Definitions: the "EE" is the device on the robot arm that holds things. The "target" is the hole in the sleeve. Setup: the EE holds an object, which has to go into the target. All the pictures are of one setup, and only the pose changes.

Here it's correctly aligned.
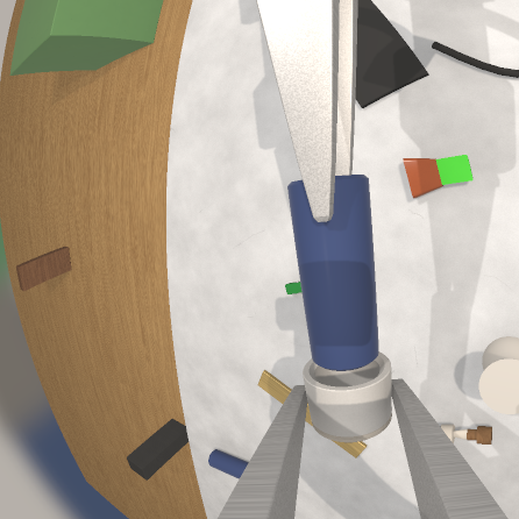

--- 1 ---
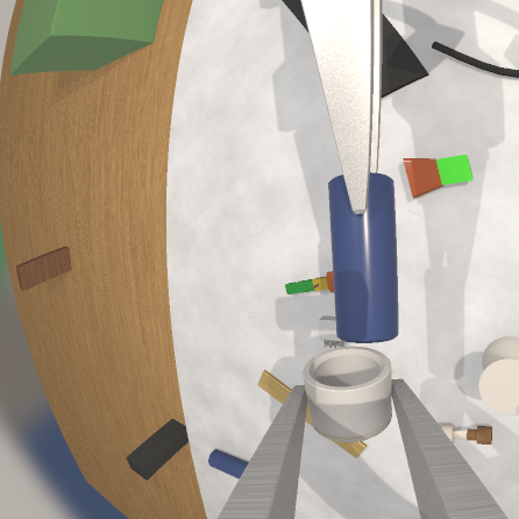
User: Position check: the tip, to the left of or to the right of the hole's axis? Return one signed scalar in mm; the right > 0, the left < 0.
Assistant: 10
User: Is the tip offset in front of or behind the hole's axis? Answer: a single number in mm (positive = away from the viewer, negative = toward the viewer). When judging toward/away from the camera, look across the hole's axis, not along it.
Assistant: 15
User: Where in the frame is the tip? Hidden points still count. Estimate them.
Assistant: (367, 337)
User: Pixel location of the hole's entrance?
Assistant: (346, 366)
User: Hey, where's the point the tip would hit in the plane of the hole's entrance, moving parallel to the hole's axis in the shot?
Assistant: (368, 348)

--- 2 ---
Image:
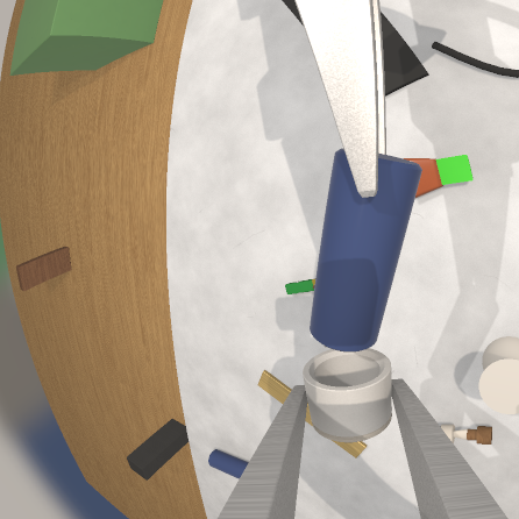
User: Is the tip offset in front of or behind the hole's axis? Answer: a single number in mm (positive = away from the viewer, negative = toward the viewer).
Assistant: 2
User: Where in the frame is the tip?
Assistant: (343, 333)
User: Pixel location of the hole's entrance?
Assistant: (346, 366)
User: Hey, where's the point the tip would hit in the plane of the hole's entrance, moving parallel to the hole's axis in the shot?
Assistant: (346, 363)

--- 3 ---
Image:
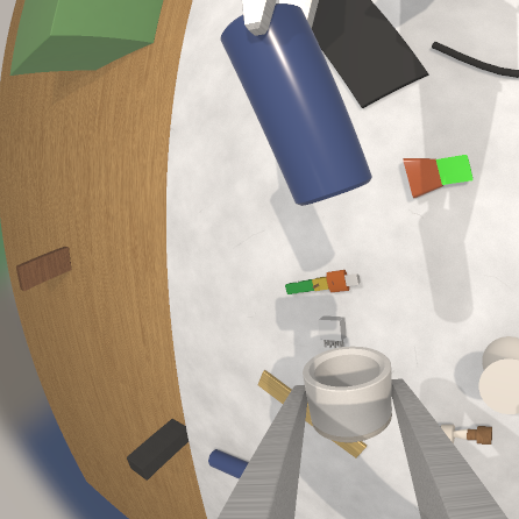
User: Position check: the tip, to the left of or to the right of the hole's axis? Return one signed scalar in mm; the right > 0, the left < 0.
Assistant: 2
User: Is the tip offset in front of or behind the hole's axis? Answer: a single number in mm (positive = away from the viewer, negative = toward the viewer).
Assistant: 0
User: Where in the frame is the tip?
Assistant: (334, 192)
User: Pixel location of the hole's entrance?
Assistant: (346, 366)
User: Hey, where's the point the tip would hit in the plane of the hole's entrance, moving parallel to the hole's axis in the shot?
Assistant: (351, 366)

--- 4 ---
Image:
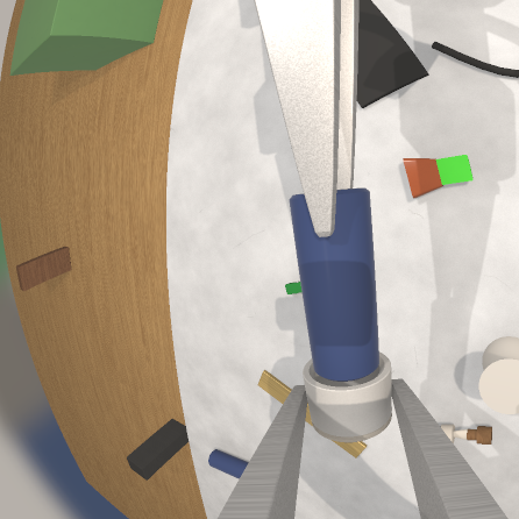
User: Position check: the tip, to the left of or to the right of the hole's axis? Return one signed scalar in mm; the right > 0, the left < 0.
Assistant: 0
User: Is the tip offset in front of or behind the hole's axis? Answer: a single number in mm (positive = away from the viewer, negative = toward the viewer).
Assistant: 0
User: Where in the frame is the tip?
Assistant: (346, 365)
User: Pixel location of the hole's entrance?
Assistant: (346, 366)
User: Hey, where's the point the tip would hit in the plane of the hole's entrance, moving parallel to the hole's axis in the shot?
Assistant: (346, 366)

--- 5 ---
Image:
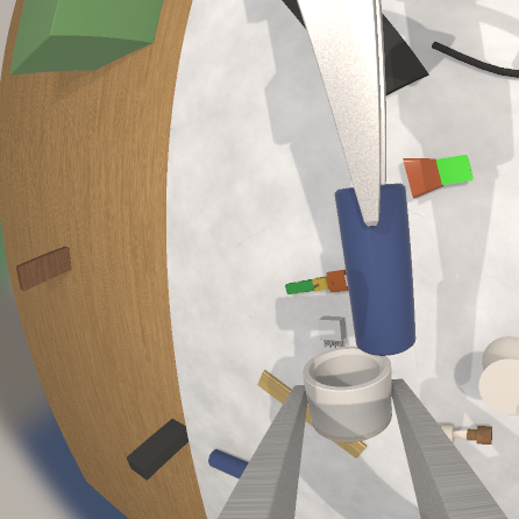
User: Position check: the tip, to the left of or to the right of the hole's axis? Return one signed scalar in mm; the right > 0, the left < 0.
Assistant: 18
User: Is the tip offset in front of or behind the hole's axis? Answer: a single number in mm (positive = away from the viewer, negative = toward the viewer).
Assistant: 19
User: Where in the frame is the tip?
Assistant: (386, 342)
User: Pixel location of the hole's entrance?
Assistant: (346, 366)
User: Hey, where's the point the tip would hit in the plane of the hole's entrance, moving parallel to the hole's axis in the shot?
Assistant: (386, 344)
